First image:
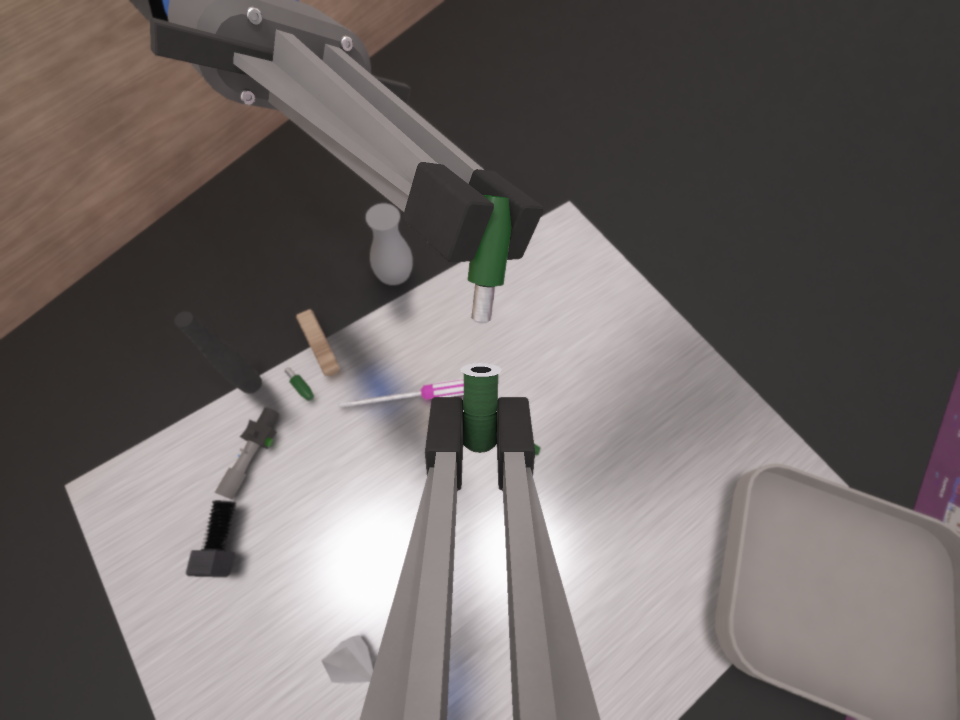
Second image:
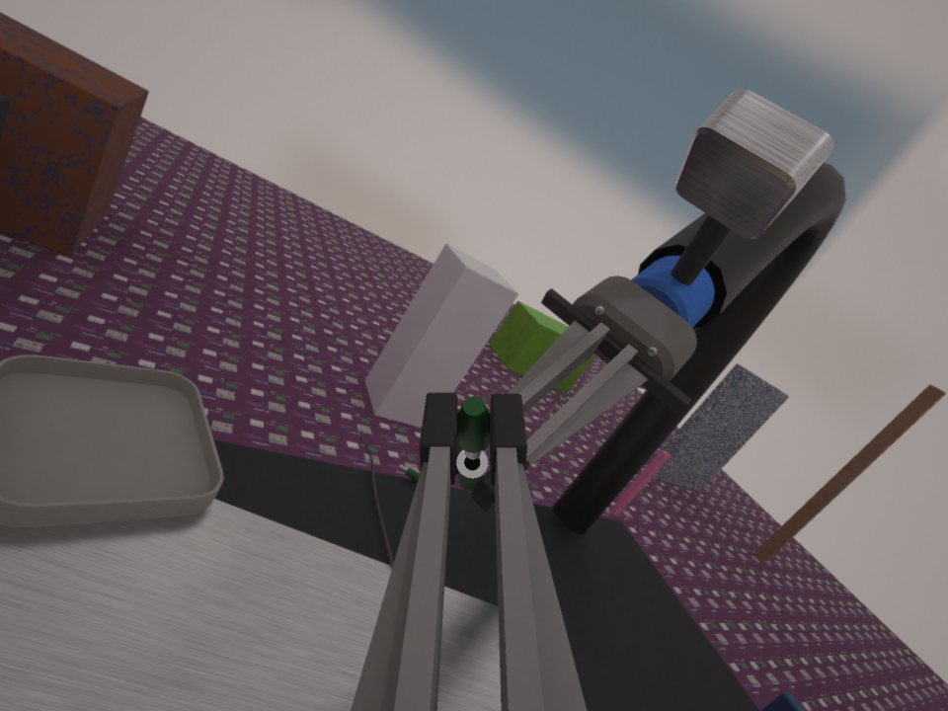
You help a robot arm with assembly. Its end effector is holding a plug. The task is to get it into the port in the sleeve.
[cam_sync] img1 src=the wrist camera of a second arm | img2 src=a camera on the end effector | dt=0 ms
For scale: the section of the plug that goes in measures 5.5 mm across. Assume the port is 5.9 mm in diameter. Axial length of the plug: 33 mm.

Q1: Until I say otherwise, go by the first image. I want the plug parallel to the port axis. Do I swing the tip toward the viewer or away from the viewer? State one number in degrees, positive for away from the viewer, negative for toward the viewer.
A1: -3
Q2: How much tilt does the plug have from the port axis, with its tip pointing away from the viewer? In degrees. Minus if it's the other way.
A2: 3
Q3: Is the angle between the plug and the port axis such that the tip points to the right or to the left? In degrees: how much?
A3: 6° left
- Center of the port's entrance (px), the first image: (481, 369)
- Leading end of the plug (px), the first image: (480, 321)
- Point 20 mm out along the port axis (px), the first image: (482, 299)
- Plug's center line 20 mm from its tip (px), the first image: (489, 247)
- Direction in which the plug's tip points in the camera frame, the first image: [-0.11, 0.93, 0.35]
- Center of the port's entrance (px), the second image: (472, 462)
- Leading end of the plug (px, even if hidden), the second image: (473, 452)
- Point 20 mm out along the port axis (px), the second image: (474, 444)
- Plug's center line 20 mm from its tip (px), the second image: (473, 426)
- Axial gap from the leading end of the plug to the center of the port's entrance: 13.7 mm
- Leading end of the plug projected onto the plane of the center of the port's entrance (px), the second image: (471, 464)
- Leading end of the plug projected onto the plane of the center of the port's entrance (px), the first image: (480, 368)
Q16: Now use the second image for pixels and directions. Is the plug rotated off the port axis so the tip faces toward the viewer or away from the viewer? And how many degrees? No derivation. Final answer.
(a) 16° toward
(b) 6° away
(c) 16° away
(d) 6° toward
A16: d
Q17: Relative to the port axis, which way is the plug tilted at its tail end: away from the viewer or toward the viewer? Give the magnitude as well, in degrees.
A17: 6° away
